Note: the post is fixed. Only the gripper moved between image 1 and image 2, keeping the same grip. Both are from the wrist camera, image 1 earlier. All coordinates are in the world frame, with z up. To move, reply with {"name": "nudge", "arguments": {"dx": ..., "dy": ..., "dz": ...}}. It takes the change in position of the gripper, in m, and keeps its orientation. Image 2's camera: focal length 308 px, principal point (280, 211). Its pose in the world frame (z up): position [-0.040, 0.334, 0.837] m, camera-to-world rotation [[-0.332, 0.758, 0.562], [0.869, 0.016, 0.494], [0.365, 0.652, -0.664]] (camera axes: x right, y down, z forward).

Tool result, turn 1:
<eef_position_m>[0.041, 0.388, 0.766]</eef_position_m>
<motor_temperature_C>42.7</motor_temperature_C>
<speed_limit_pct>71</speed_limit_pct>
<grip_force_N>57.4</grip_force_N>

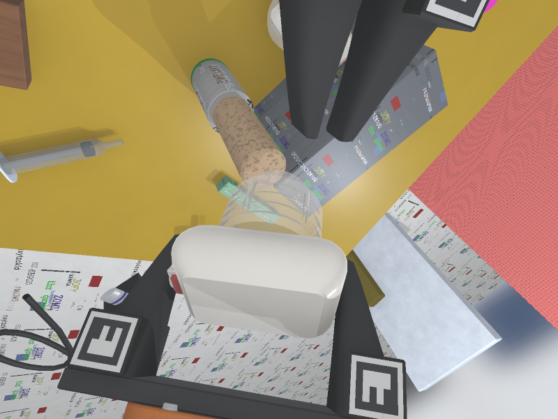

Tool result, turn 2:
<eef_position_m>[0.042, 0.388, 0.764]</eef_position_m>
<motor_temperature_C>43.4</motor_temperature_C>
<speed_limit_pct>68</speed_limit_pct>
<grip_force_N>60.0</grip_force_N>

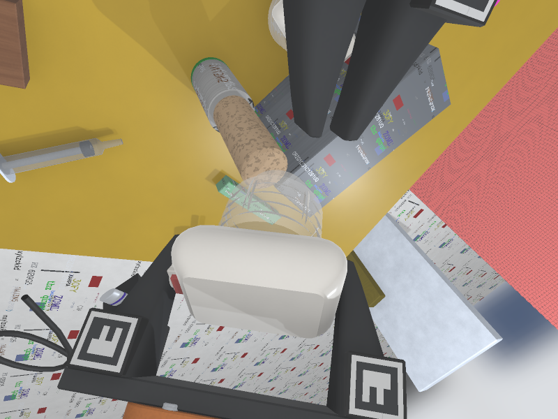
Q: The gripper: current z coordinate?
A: 0.764
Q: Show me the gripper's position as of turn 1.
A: [0.041, 0.388, 0.766]
